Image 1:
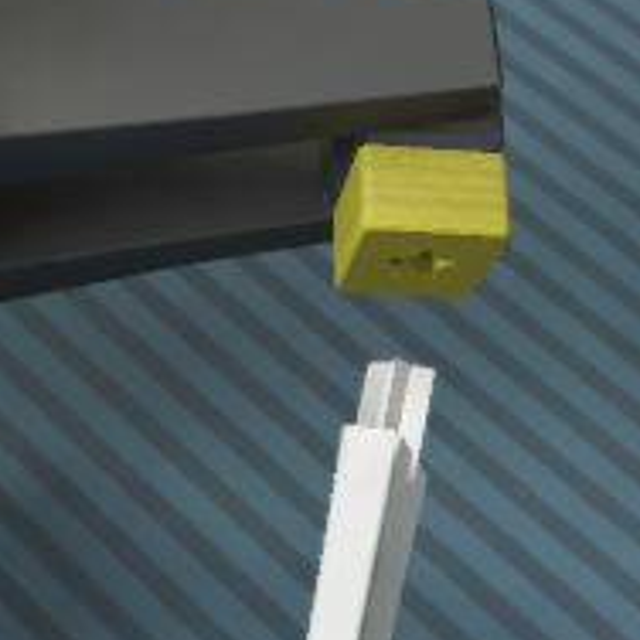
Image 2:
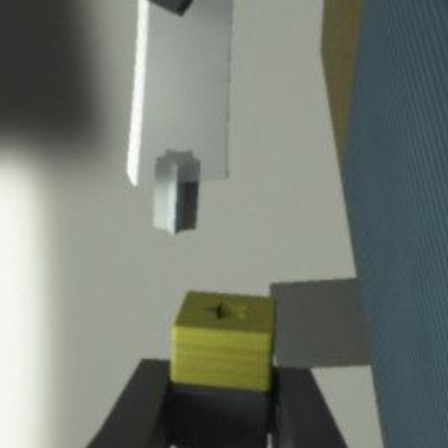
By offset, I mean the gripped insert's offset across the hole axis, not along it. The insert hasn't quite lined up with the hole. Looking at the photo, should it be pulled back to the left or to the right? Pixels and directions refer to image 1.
It should be pulled back to the right.
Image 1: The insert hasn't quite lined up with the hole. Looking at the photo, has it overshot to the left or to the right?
It has overshot to the left.
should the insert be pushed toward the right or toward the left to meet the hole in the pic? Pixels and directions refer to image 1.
toward the right
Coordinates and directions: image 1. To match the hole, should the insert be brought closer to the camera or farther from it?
Farther
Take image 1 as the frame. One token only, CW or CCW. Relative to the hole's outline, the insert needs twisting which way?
CW
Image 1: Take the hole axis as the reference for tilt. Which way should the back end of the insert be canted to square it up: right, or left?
It should be canted right.
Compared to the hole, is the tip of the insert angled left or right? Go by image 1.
Right.
